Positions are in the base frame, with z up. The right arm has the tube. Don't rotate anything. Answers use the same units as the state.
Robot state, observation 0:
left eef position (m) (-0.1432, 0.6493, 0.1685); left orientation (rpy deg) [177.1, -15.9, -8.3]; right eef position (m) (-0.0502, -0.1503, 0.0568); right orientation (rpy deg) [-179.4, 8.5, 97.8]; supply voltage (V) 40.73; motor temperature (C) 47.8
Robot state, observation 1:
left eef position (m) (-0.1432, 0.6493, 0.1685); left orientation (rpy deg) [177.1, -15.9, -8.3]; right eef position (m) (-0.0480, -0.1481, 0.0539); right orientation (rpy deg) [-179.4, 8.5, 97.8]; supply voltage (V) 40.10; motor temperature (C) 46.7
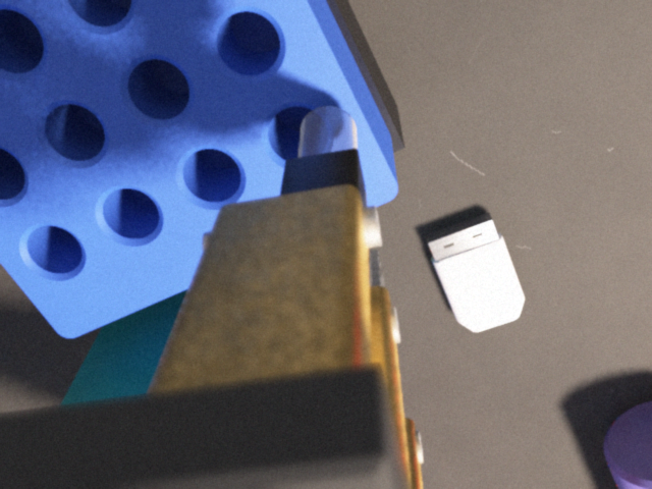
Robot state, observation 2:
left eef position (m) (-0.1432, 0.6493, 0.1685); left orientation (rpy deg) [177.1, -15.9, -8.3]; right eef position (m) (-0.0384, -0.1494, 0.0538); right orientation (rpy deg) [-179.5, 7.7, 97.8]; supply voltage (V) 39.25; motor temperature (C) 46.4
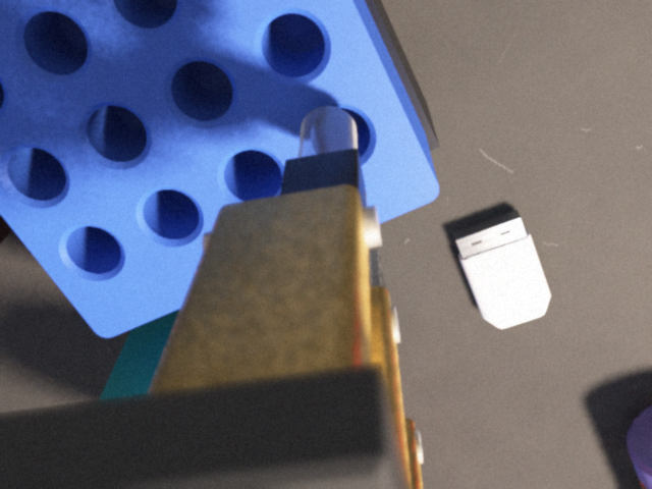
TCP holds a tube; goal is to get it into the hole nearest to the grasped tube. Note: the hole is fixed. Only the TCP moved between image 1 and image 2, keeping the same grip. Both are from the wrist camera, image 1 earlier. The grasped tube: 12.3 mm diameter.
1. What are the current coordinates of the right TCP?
(-0.0384, -0.1494, 0.0538)
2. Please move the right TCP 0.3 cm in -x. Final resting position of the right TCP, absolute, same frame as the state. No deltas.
(-0.0414, -0.1494, 0.0538)
